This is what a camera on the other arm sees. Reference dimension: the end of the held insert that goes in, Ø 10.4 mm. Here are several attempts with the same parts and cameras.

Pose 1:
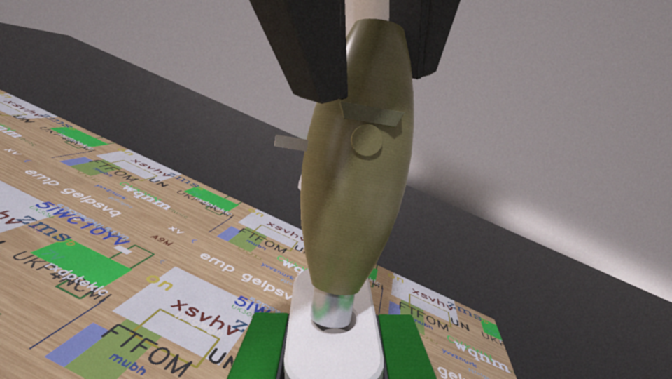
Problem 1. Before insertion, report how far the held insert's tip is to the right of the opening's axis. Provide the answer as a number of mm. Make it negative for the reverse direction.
-1.4
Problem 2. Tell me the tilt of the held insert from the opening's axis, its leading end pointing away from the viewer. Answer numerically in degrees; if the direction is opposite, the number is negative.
-16.5
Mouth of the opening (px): (335, 317)

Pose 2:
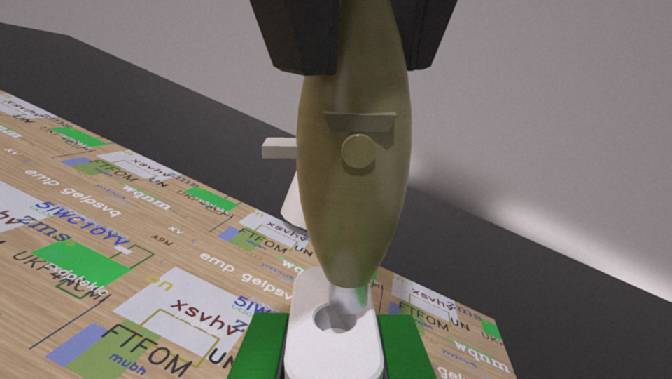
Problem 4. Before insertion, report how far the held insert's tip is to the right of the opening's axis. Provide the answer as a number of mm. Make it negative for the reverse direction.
3.2
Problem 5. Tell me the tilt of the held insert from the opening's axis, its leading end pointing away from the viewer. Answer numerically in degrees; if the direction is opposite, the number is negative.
0.0
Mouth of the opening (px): (335, 317)

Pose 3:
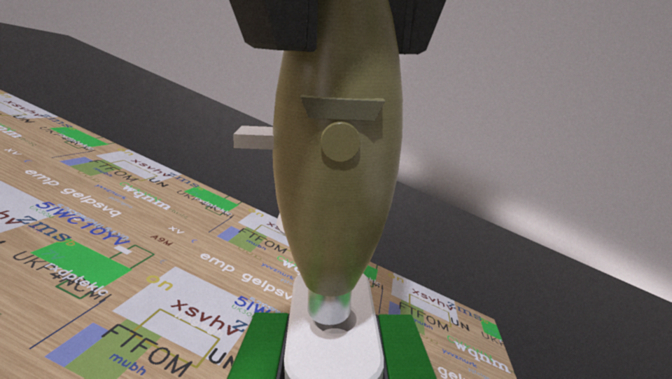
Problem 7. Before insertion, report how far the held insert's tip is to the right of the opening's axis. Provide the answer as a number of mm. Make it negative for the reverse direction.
-1.7
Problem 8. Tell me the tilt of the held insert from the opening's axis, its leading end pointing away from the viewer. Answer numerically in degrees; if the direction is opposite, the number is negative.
-0.2
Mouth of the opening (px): (335, 317)

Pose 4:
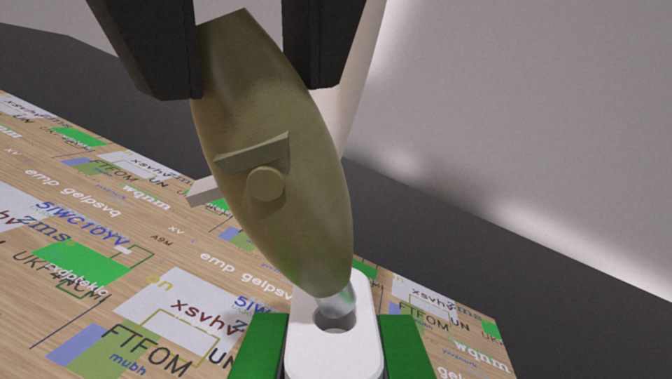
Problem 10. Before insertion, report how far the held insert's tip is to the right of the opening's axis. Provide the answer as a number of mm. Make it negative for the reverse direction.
0.6
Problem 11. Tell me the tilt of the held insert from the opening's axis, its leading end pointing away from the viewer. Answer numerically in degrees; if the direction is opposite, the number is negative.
8.6
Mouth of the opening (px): (335, 317)

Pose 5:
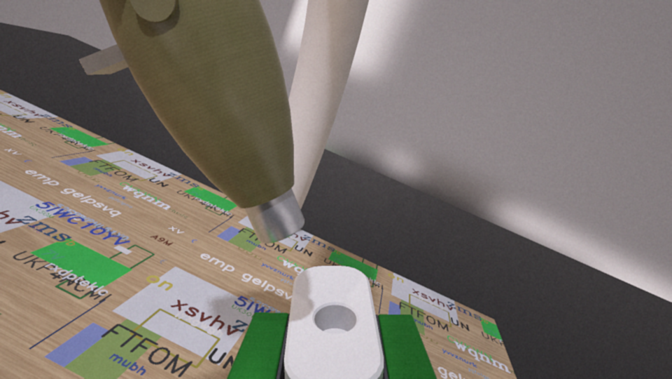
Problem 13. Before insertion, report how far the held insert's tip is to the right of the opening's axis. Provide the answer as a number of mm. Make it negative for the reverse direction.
-12.2
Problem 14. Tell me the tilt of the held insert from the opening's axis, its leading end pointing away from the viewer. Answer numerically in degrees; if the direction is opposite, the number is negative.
-4.7
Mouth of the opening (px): (335, 317)

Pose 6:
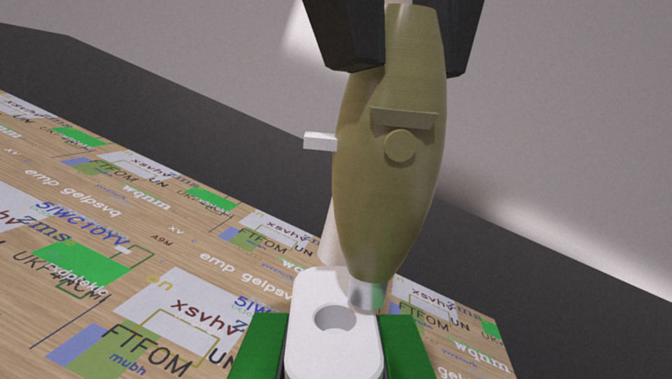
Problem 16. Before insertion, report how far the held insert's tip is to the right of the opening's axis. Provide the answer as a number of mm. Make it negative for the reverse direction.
7.9
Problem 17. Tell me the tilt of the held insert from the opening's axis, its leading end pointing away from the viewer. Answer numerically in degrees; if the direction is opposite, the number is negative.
-4.0
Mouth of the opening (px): (335, 317)

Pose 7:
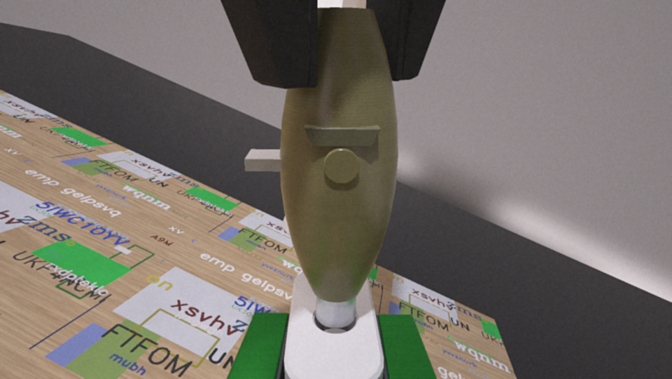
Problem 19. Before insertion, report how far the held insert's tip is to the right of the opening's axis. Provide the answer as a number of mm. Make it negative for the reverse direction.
0.0
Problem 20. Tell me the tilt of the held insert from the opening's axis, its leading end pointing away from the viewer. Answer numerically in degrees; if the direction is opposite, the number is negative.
0.0
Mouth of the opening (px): (335, 317)

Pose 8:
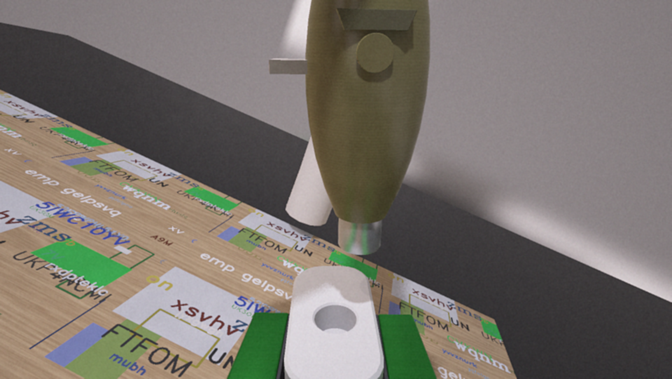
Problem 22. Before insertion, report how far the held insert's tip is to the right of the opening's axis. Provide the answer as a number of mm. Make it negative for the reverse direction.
5.4
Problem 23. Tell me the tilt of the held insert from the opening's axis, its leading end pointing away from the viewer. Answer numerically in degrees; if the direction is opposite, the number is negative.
-0.9
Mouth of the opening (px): (335, 317)
